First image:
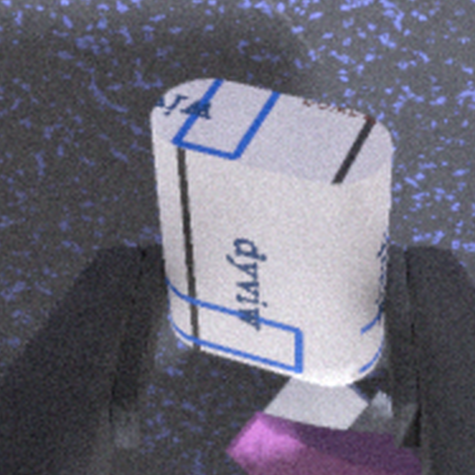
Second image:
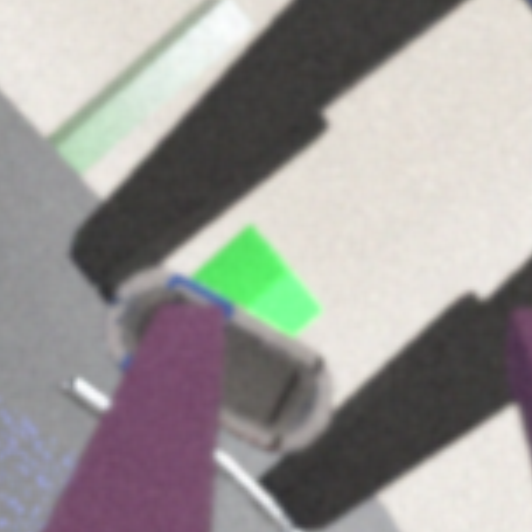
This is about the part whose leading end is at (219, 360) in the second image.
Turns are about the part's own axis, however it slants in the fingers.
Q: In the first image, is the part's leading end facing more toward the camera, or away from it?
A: away
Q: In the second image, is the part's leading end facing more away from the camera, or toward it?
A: toward
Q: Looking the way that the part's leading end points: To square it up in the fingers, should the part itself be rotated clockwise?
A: no
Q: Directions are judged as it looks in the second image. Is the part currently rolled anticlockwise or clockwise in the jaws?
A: anticlockwise
